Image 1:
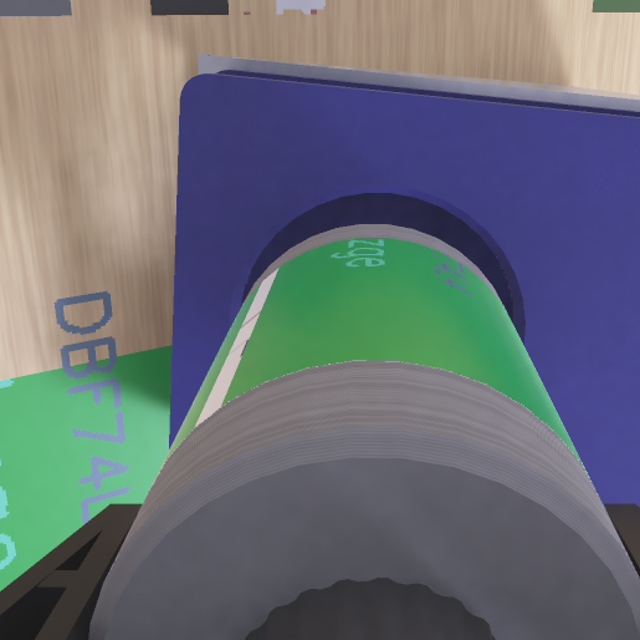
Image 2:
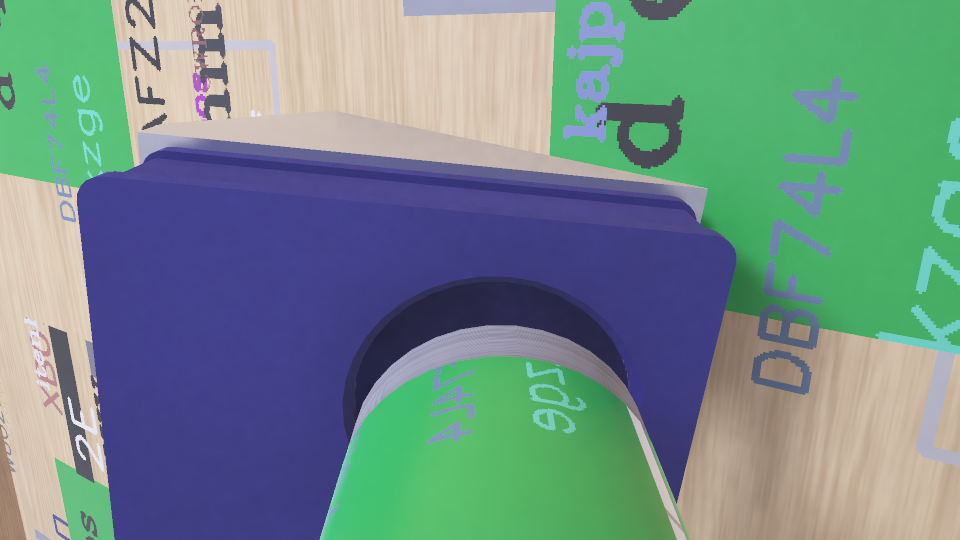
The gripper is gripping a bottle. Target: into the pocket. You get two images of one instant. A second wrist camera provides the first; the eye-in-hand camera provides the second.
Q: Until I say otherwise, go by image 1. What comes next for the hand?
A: It's lined up and straight, so slide it straight in.
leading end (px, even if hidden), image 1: (372, 359)
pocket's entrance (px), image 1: (377, 333)
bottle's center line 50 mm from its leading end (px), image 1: (372, 475)
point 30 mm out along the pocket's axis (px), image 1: (377, 384)
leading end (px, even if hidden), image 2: (498, 451)
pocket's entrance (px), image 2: (492, 415)
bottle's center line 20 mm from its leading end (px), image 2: (501, 519)
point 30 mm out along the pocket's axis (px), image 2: (495, 505)
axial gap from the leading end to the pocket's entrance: 14.6 mm
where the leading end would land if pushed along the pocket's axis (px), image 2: (496, 412)
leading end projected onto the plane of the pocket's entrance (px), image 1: (372, 336)
